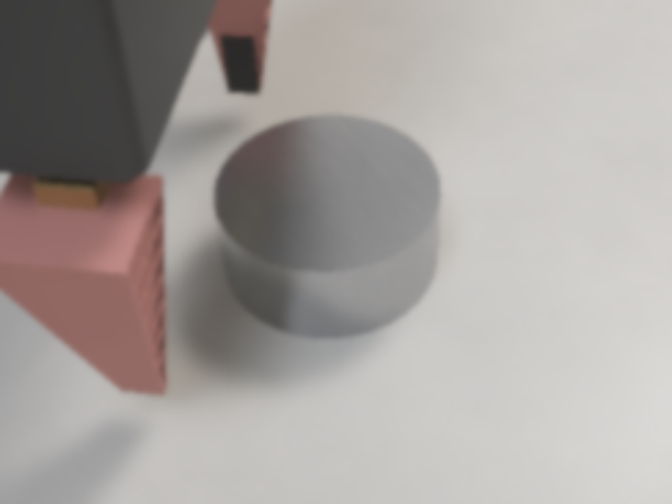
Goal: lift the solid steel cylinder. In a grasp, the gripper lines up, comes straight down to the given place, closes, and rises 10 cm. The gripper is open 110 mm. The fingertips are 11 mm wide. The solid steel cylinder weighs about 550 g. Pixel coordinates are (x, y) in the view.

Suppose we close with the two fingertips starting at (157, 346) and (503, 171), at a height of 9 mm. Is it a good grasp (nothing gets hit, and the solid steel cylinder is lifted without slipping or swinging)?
Yes.
